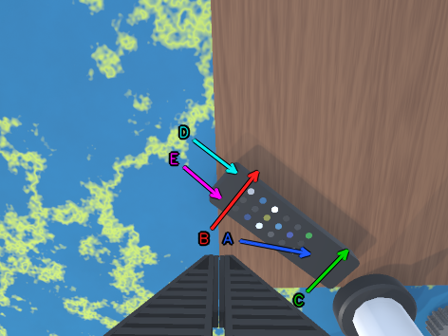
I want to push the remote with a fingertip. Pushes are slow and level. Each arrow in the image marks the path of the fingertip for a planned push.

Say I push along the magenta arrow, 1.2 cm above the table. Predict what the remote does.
It slides along with almost no turn.
